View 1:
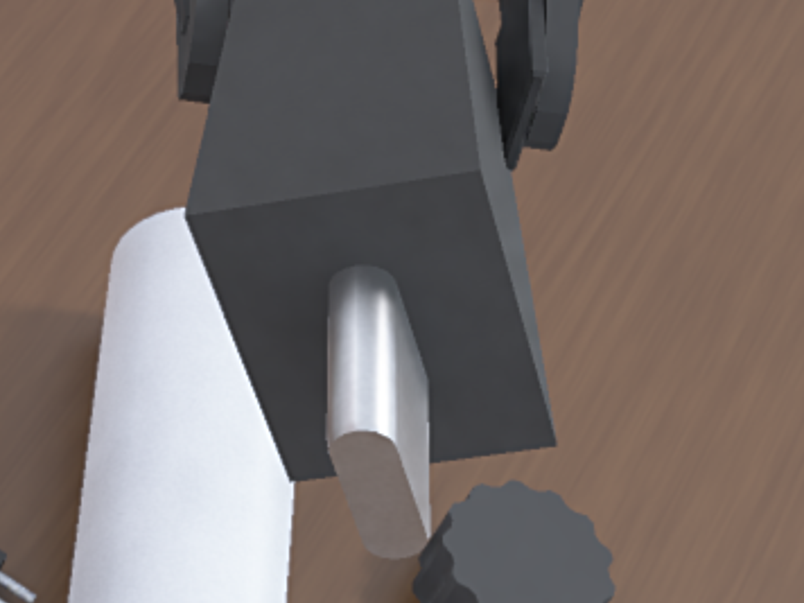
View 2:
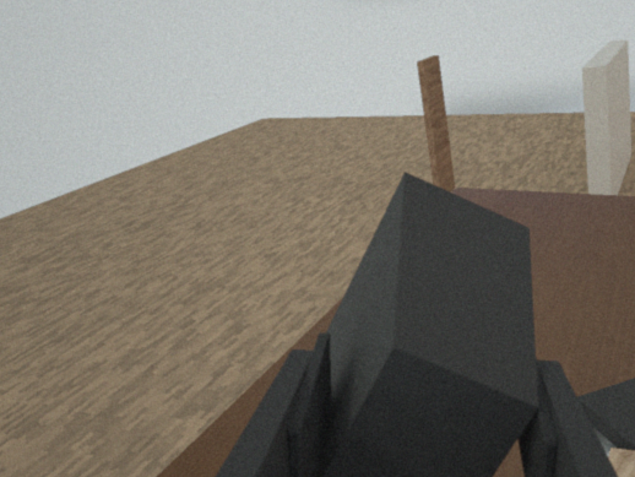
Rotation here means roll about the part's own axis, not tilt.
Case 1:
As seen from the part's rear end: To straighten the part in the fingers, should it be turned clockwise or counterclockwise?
counterclockwise
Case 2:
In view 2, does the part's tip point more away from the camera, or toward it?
away
